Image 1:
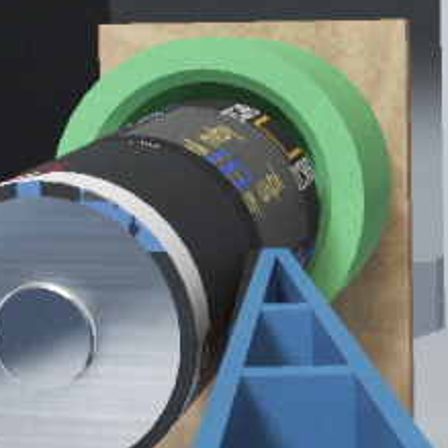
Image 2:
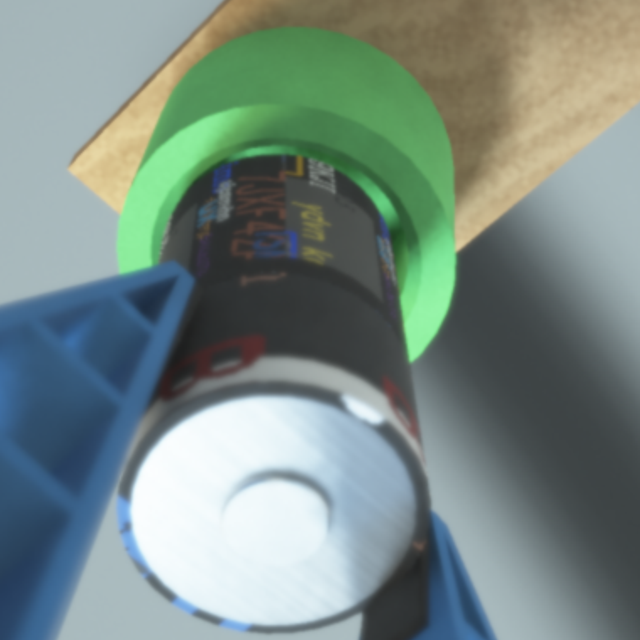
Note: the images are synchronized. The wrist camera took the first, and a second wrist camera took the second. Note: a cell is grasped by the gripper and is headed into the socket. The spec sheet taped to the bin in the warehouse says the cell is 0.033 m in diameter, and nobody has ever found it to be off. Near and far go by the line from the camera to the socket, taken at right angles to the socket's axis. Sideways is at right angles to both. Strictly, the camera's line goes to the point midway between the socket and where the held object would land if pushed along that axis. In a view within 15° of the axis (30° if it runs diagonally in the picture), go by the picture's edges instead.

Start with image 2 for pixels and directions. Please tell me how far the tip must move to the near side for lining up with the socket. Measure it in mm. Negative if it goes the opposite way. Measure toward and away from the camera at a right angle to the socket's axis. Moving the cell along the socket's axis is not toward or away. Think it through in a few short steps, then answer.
Image 2: tip at (277, 263), socket at (286, 266)
Image 1: tip at (212, 207), socket at (204, 198)
Let g be the gap along the axis, d the offset away from image 2's camera, and s the offset to the right in image 2
s ≈ -1.2 mm
In image 2 it looks -0.1 mm out along the axis: 0.49 g + 0.87 d + 0.01 s = -0.1
In image 1 it looks 1.7 mm across the axis (down is positive): -0.98 d + 0.21 s = 1.7
Solving: g = 3.4 mm, d = -2.0 mm
Final answer: -2.0

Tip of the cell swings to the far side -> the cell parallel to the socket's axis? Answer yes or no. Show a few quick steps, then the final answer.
If it were straight, the cell would be seen about 29° from end-on
It's seen about 26° from end-on
Its rear end leans 29 - 26 = 3° to the near side, so its tip points to the far side
Final answer: No

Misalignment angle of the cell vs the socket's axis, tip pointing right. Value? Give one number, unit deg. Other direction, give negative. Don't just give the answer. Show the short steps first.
Tip at (277, 263)
50 mm back along its center line: (275, 459)
If it were straight, that would be at (235, 477)
The difference has a component of 35.6 px right
At about 8.94 px/mm, that's 35.6 / 8.94 = 4.0 mm
Its rear end leans asin(4.0 / 50) = 5° that way, so its tip points left
Final answer: -5
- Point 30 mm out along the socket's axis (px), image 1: (142, 224)
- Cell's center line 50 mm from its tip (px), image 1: (85, 304)
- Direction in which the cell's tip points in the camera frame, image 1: [0.19, -0.11, 0.97]
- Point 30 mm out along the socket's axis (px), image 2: (265, 380)
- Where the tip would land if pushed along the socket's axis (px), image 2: (280, 252)
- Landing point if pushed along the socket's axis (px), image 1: (218, 205)

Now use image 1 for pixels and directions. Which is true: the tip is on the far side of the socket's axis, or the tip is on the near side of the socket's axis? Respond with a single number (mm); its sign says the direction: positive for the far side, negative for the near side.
-1.6

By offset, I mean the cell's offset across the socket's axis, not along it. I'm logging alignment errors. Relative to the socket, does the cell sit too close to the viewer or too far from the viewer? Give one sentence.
It sits too close to the viewer.

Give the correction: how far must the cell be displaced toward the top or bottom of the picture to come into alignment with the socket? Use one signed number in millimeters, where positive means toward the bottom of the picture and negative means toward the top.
-1.8 mm
